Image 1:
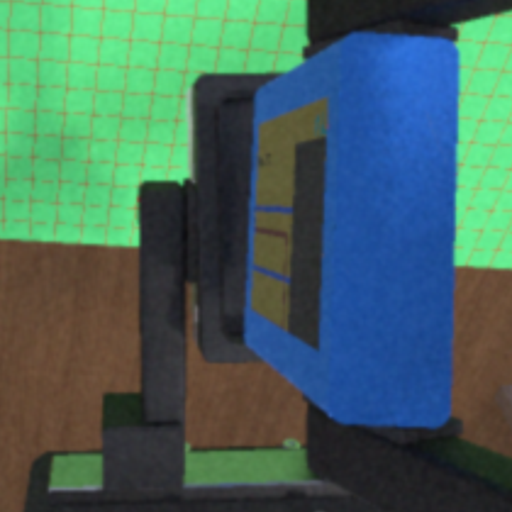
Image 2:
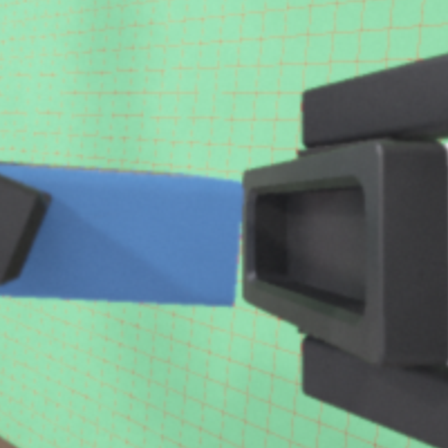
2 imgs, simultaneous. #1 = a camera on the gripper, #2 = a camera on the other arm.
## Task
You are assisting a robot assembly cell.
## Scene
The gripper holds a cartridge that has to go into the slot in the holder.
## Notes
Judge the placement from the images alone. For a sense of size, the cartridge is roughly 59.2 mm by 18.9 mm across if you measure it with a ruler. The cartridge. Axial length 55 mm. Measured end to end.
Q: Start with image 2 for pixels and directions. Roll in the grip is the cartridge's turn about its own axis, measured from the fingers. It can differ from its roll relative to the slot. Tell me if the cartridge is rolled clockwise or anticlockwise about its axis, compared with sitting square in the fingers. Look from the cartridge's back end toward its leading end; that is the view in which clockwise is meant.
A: clockwise

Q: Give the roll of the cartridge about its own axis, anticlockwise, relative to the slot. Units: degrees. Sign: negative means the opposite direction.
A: -4.5

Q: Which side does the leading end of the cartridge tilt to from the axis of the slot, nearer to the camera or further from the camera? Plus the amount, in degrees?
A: nearer, 0.6°
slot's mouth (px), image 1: [262, 215]
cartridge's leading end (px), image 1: [291, 217]
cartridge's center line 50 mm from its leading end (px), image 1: [381, 225]
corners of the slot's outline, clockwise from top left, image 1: [219, 96], [297, 95], [306, 337], [226, 338]
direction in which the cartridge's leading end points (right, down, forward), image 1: [-0.06, 0.07, 1.00]
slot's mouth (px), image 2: [291, 242]
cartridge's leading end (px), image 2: [200, 226]
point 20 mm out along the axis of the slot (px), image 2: [188, 241]
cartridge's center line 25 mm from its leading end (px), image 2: [66, 218]
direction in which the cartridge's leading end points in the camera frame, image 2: [0.99, 0.06, 0.10]
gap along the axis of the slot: 17.6 mm
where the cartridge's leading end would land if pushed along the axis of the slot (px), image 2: [291, 226]
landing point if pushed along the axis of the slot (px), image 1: [274, 215]
